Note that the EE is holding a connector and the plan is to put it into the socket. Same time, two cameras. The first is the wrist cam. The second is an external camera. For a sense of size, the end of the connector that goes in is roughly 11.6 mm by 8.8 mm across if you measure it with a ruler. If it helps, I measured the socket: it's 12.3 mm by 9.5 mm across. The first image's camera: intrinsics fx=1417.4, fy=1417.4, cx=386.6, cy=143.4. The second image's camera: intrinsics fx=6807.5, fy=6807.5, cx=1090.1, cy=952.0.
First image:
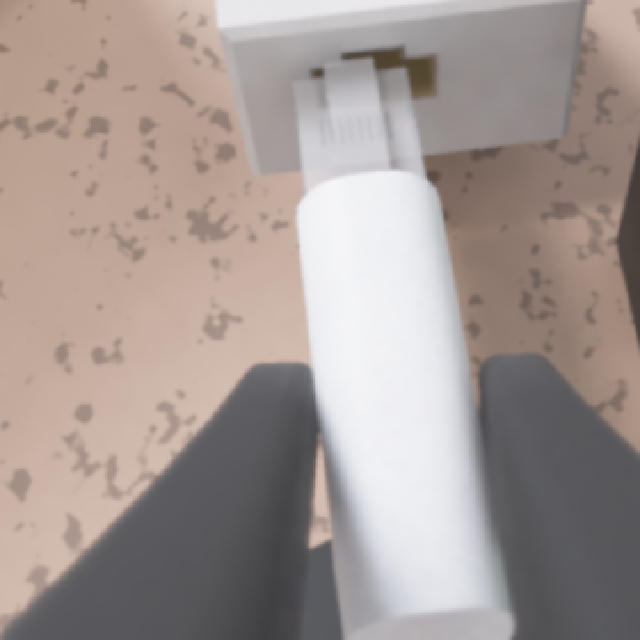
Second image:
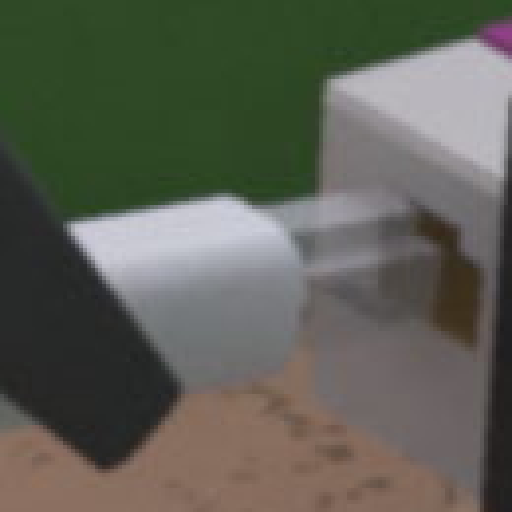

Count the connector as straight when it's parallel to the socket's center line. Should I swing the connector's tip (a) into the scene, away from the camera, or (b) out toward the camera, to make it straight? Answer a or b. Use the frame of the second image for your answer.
b

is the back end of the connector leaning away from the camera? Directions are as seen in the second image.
no

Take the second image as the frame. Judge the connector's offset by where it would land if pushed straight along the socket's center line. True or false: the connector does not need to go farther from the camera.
True

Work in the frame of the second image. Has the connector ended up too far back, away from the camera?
Yes

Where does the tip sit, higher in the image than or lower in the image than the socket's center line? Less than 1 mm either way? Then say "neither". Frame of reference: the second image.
higher

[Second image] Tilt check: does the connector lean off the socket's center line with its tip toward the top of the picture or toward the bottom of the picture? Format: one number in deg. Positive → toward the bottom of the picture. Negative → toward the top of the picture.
5

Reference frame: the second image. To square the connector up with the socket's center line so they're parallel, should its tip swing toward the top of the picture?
yes

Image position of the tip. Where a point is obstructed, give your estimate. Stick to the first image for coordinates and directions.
(351, 93)

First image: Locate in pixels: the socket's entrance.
(375, 82)

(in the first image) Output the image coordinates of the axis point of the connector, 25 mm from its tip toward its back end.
(381, 299)

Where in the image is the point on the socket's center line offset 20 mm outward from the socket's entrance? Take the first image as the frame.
(400, 251)

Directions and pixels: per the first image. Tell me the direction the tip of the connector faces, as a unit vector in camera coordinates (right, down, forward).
[-0.13, -0.79, 0.60]

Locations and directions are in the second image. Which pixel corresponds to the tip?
(392, 261)

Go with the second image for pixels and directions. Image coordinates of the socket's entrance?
(429, 282)

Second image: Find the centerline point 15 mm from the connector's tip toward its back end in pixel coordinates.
(249, 288)

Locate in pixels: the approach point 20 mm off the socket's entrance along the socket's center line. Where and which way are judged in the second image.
(235, 343)

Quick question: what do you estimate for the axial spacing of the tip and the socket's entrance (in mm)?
1.7

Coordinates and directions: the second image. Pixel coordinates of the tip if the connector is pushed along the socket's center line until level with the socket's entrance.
(408, 256)

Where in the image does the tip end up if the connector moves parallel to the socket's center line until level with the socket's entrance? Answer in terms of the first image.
(349, 79)
